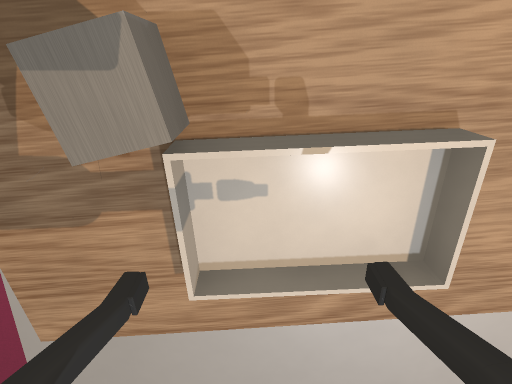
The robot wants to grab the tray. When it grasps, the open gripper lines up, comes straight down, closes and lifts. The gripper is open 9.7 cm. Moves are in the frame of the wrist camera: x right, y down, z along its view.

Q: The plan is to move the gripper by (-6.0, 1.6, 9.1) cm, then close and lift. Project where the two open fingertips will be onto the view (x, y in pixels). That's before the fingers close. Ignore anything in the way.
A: (114, 263) and (241, 259)

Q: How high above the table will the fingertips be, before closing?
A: 1.5 cm

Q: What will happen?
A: It's held firmly, and lifts cleanly.

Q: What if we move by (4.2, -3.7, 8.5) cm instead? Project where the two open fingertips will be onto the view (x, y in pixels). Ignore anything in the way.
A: (248, 194) and (378, 189)

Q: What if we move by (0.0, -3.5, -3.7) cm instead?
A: (102, 202) and (410, 191)
